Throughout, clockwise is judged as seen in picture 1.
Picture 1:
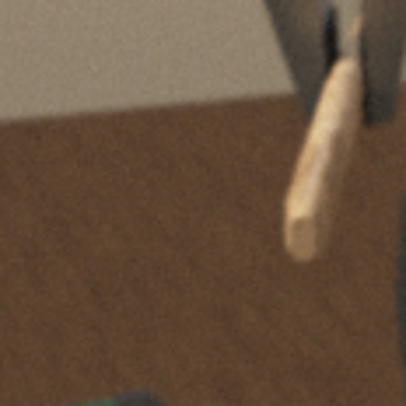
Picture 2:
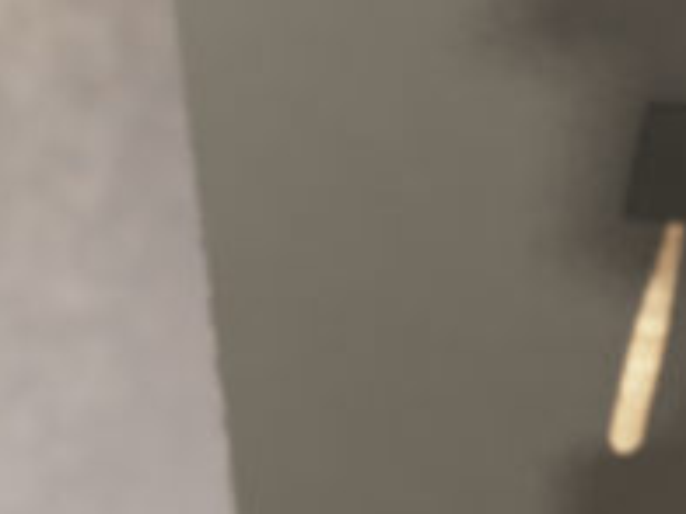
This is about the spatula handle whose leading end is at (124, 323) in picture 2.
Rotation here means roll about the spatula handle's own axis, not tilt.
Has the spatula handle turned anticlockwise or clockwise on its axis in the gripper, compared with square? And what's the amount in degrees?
4.3° clockwise
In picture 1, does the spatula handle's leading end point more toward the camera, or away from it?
Toward
